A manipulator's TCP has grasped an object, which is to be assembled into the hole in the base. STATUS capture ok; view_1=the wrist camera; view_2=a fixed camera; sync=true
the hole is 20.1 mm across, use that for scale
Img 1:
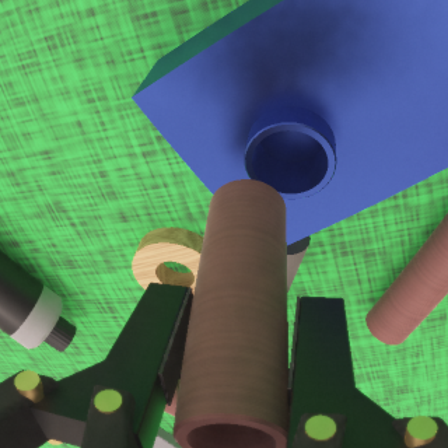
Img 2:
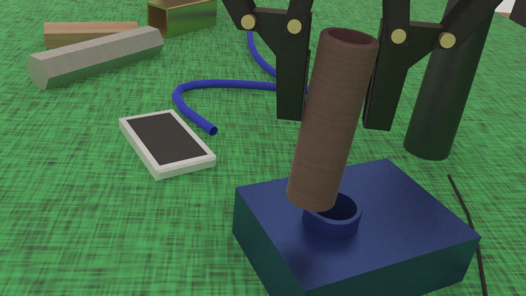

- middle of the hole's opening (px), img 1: [290, 163]
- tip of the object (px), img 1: [247, 210]
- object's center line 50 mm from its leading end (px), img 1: [235, 372]
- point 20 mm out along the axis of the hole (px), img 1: [286, 211]
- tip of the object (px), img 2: [310, 196]
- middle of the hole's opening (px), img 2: [333, 204]
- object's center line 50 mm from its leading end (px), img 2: [339, 79]
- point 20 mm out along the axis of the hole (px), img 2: [342, 165]
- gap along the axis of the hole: 9 mm
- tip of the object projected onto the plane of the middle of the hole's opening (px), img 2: [307, 214]
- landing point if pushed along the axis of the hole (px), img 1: [251, 189]
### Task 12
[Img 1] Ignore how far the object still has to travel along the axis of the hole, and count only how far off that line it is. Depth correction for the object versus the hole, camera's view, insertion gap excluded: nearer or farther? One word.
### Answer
nearer
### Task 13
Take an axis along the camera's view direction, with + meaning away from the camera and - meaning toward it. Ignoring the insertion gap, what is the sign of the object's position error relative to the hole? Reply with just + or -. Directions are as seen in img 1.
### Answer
+
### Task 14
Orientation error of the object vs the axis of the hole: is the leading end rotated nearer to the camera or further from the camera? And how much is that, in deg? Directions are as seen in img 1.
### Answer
further, 1.1 deg
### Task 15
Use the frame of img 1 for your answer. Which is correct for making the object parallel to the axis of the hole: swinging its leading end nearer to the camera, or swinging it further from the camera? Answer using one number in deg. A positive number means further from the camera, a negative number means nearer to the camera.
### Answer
-1.1
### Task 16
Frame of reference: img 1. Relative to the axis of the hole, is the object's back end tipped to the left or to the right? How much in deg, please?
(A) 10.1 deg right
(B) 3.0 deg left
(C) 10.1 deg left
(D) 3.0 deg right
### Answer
D
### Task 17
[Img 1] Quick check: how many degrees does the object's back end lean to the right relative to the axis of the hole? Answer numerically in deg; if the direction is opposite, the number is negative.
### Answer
+3.0
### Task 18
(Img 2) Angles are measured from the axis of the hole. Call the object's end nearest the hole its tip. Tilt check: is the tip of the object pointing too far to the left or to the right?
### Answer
left
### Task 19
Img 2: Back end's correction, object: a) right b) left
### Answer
b
